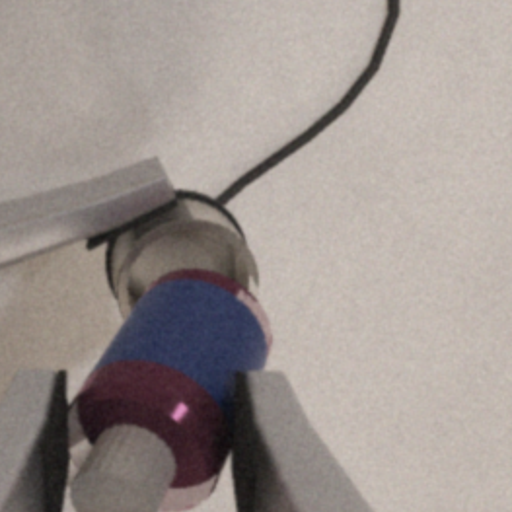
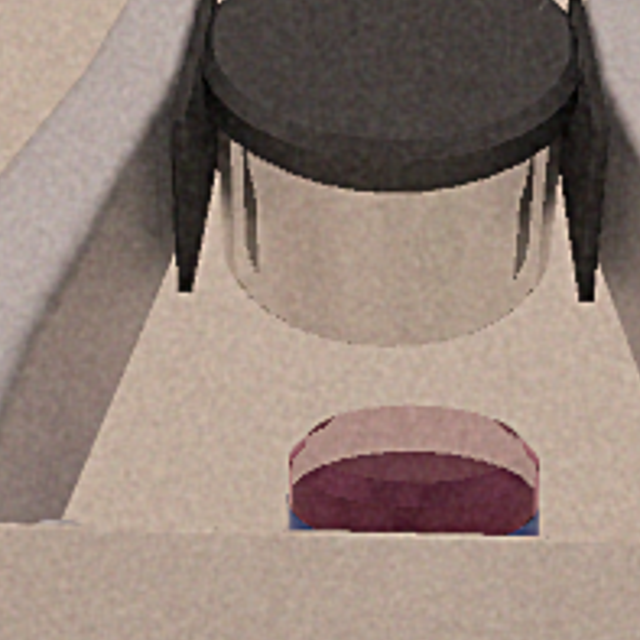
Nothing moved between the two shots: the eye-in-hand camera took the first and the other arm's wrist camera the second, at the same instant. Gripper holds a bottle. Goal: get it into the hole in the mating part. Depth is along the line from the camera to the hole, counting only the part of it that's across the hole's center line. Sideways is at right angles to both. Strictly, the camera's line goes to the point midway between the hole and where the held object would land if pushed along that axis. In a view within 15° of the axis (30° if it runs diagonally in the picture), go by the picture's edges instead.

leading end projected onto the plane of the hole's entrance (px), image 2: (421, 225)
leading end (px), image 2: (414, 440)
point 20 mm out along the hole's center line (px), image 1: (201, 318)
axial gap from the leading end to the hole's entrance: 32.7 mm
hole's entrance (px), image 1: (188, 289)
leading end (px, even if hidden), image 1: (206, 324)
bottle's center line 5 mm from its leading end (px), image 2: (413, 483)

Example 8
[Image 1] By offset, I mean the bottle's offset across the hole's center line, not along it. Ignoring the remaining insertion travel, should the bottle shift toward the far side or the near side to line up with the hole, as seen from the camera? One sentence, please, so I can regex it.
It should shift toward the far side.
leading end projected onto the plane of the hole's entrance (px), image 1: (184, 275)
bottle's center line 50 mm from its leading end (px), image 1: (123, 481)
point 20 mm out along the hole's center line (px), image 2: (384, 365)

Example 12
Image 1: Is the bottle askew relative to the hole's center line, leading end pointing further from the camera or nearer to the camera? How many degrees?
nearer, 1°

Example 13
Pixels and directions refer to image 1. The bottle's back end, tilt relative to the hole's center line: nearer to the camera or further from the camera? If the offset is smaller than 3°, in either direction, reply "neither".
neither

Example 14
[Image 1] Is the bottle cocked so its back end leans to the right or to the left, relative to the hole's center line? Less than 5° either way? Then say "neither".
left

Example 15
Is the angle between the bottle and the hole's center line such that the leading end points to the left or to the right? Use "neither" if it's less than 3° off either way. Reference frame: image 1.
right
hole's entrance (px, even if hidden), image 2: (387, 229)
